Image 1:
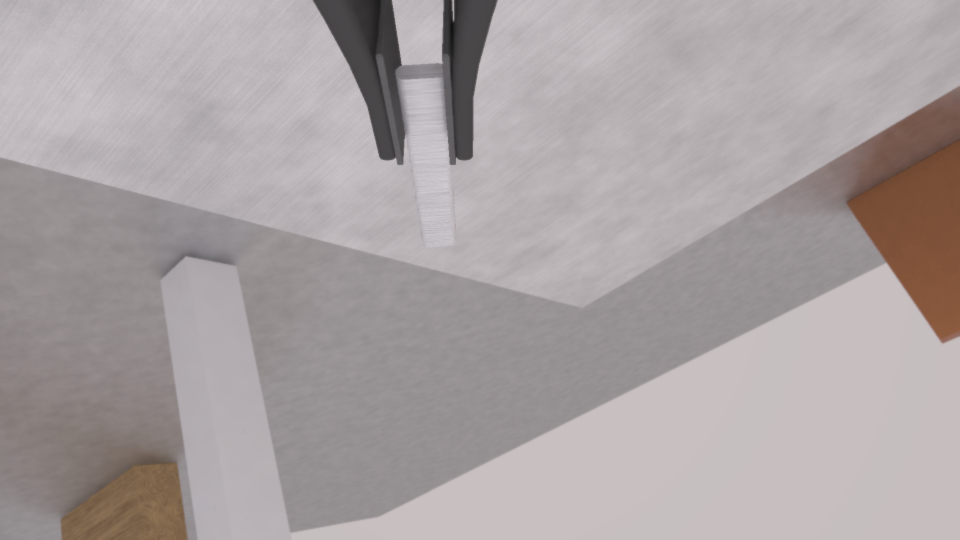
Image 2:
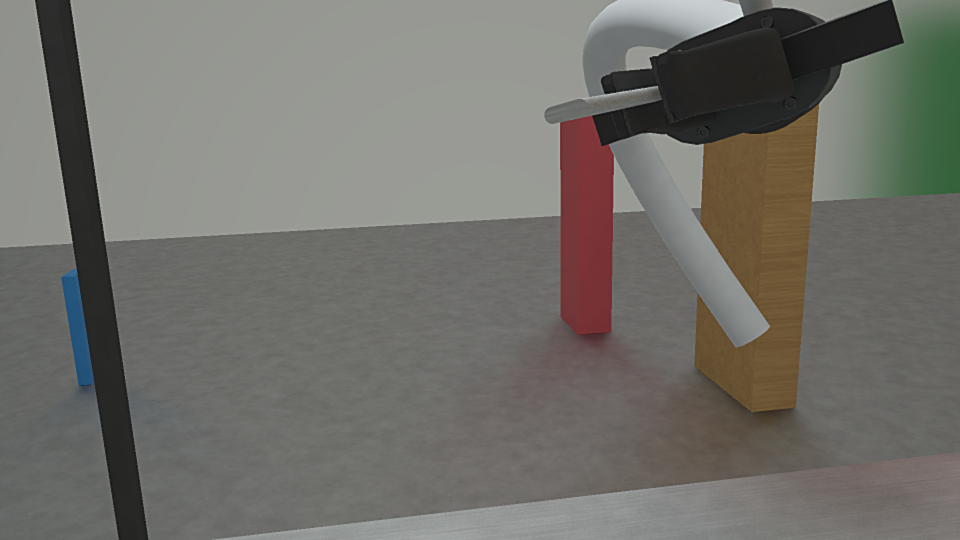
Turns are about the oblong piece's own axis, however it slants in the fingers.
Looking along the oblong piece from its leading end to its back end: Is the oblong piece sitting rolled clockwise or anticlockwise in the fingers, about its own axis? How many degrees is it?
Clockwise, 5 degrees
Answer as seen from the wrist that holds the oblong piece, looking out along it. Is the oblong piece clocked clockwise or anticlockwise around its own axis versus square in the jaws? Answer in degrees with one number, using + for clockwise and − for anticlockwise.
-5
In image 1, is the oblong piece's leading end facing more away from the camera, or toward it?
Away
